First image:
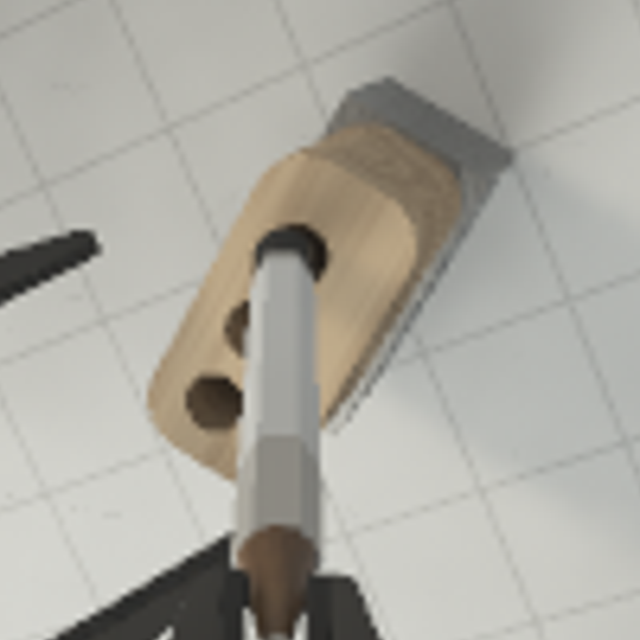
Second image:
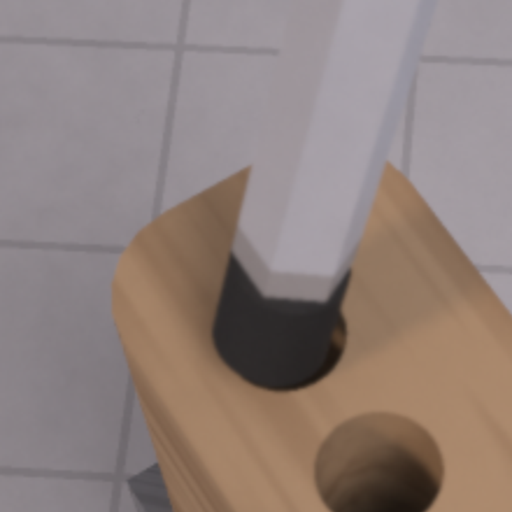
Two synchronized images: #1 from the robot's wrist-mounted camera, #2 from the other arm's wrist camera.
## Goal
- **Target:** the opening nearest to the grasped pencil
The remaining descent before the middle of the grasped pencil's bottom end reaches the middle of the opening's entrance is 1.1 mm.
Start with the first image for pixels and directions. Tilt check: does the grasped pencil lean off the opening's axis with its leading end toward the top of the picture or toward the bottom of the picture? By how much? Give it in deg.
8 deg up

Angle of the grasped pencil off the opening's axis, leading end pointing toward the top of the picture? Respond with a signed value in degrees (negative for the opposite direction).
8

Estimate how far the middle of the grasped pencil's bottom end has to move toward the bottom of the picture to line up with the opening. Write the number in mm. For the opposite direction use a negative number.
0
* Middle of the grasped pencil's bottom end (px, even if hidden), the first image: (283, 254)
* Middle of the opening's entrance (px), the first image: (297, 256)
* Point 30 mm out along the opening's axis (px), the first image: (240, 298)
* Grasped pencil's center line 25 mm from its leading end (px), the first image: (282, 314)
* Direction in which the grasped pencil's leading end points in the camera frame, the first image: [0.02, -0.43, 0.90]
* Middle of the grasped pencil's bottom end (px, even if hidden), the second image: (267, 345)
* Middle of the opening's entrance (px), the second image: (284, 335)
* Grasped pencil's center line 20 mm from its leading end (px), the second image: (316, 174)
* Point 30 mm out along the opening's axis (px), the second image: (251, 115)
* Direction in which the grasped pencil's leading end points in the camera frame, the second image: [-0.21, 0.55, 0.81]
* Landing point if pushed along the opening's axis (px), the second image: (269, 352)
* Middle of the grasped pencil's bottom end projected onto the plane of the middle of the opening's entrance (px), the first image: (285, 253)

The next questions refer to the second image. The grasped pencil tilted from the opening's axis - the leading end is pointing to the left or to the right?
Left

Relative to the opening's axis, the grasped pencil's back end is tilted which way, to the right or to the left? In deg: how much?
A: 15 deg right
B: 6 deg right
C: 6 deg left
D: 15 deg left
A
